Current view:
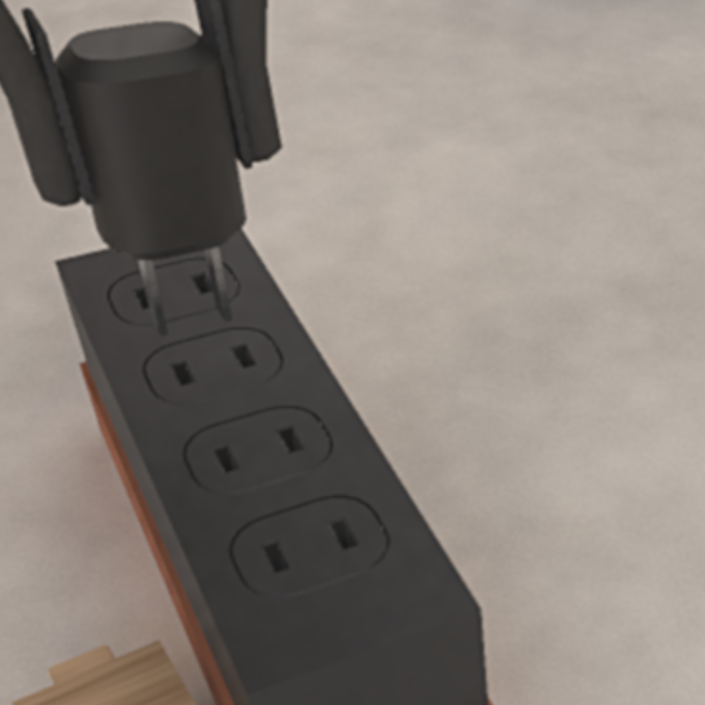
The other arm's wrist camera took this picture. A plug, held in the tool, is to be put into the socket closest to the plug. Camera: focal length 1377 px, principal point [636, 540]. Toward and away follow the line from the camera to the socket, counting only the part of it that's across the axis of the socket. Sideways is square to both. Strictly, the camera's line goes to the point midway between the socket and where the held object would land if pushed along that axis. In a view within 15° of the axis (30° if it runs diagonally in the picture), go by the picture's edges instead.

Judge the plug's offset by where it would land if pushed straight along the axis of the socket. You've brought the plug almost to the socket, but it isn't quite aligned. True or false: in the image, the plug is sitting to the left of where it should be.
True
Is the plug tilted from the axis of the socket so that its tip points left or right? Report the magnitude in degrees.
Left, 1°
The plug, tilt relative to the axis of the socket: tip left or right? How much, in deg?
Left, 1°
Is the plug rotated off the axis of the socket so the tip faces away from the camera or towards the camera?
Towards
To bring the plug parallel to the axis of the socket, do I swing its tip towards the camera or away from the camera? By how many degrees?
Away, 6°
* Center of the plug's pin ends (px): [192, 321]
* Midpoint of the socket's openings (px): [213, 364]
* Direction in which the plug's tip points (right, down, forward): [-0.01, 0.79, 0.62]
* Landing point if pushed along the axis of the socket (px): [203, 368]
